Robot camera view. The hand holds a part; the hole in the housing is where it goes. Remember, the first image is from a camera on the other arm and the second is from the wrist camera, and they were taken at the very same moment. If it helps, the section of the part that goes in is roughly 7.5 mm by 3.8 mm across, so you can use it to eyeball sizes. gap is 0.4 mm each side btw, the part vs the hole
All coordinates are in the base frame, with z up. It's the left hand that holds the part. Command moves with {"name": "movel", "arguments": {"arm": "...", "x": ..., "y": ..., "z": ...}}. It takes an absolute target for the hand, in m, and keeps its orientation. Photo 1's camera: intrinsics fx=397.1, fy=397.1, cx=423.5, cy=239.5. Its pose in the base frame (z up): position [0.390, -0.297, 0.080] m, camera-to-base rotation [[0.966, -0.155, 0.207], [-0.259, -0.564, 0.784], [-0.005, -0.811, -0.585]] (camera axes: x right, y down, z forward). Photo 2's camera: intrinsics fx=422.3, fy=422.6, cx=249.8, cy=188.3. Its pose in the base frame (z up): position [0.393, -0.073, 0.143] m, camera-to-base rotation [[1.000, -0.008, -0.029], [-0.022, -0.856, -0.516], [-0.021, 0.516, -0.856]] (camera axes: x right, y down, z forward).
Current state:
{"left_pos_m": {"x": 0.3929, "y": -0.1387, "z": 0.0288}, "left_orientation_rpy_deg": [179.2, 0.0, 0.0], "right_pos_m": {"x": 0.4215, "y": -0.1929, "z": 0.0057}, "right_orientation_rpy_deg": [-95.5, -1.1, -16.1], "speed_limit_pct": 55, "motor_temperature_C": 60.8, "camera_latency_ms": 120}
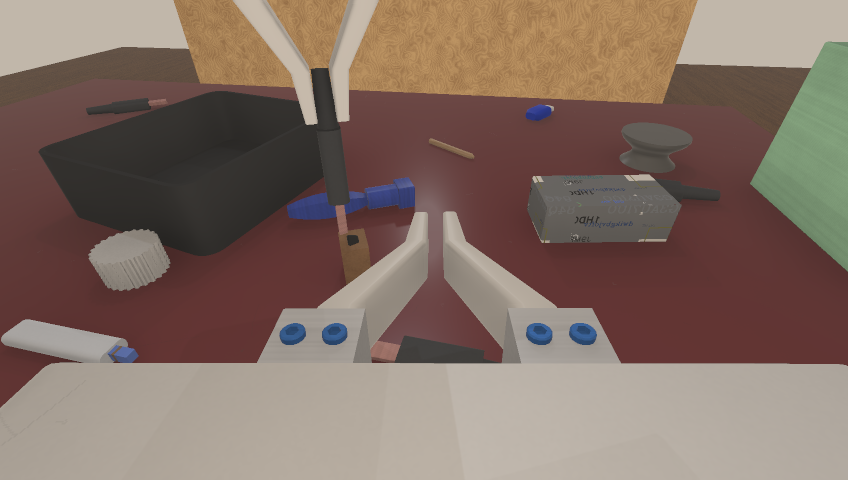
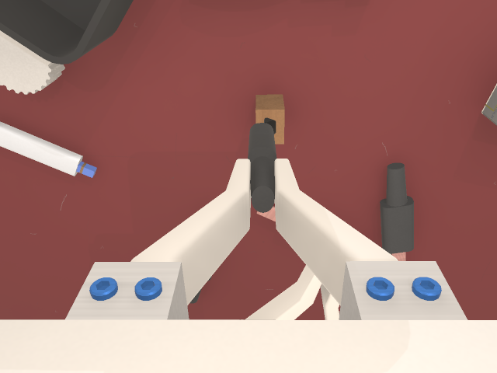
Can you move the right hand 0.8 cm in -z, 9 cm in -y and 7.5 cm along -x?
{"name": "movel", "arguments": {"arm": "right", "x": 0.3465, "y": -0.2829, "z": -0.0023}}
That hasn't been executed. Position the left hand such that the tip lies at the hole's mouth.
{"name": "movel", "arguments": {"arm": "left", "x": 0.3966, "y": -0.1386, "z": 0.0232}}
